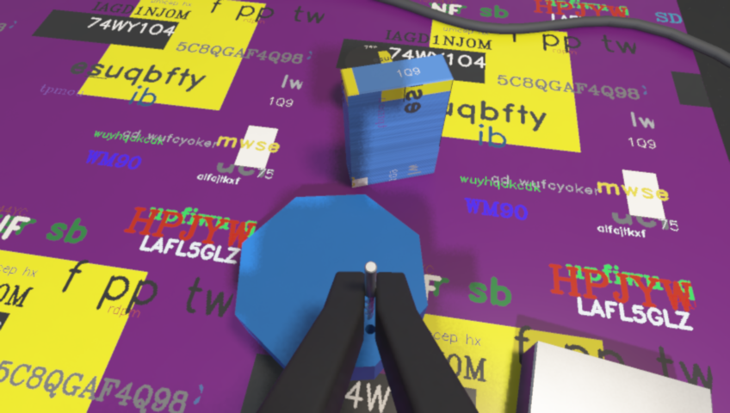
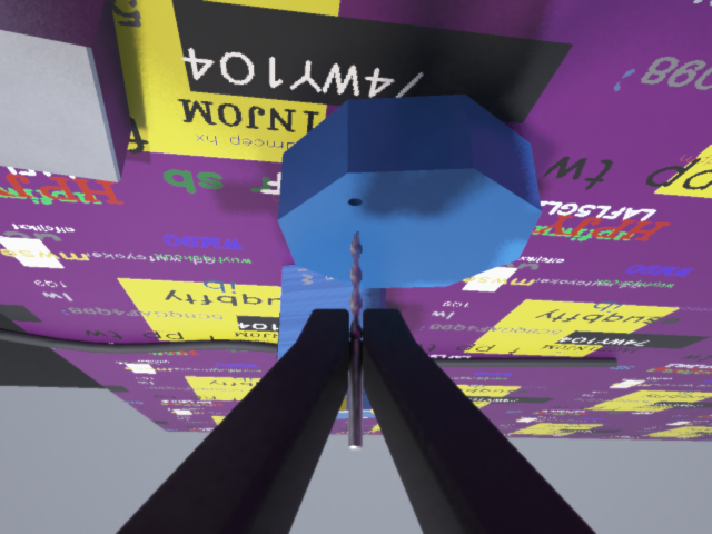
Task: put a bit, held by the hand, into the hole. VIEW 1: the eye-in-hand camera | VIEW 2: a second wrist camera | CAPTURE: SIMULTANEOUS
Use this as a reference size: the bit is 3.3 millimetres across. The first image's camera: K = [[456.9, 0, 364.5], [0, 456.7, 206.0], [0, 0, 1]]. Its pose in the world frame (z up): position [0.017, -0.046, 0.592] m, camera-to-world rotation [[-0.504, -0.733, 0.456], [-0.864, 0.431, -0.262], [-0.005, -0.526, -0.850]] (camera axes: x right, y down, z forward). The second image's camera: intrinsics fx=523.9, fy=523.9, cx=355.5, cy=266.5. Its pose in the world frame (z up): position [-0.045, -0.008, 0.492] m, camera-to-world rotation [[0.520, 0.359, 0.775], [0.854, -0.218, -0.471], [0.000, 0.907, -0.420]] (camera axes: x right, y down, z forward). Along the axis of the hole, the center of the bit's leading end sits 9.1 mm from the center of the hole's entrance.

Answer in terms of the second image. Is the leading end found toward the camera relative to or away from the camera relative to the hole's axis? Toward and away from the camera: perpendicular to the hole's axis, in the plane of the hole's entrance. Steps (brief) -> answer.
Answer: The second image: leading end at [356, 234], hole at [355, 202]
The first image: leading end at [369, 315], hole at [370, 329]
Let g be the gap along the axis, d the offset away from the second image's camera, and s the offset to the right in the second image
s ≈ 0.5 mm
In the second image it looks 9.0 mm out along the axis: 0.85 g + 0.53 d = 9.0
In the first image it looks 4.9 mm out along the axis: 0.29 g + 0.96 d = 4.9
Solving: g = 9.1 mm, d = 2.3 mm
Answer: Away

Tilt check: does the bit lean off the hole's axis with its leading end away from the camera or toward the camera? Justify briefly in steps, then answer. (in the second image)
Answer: If it were straight, the bit would be seen about 62° from end-on
It's seen about 56° from end-on
Its rear end leans 62 - 56 = 6° toward the camera, so its leading end points away from the camera
Answer: Away
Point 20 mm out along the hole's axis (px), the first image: [370, 312]
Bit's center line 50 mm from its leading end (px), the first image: [370, 275]
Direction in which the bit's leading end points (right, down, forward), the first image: [0.00, 0.44, 0.90]
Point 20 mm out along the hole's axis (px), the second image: [354, 266]
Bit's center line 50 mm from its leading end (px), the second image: [355, 415]
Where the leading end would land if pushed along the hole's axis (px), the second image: [356, 206]
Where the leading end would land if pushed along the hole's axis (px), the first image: [369, 323]
